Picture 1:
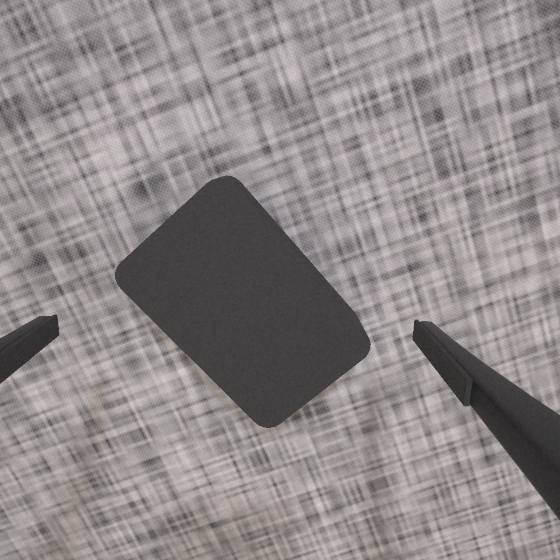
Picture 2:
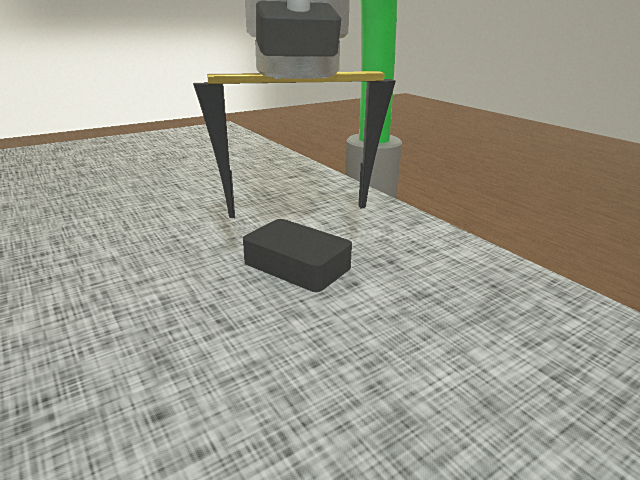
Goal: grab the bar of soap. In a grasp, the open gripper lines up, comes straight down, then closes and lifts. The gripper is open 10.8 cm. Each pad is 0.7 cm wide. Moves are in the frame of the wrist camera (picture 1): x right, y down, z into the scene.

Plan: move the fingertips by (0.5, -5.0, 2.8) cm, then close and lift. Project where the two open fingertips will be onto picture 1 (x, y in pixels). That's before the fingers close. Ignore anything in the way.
(109, 178) and (404, 184)

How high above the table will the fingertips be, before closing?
1.5 cm

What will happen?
A finger catches its edge, and pushes it aside.

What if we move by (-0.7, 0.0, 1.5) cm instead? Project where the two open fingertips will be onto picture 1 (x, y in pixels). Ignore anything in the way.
(59, 320) and (380, 324)

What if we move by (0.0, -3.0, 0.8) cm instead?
(71, 229) and (405, 235)
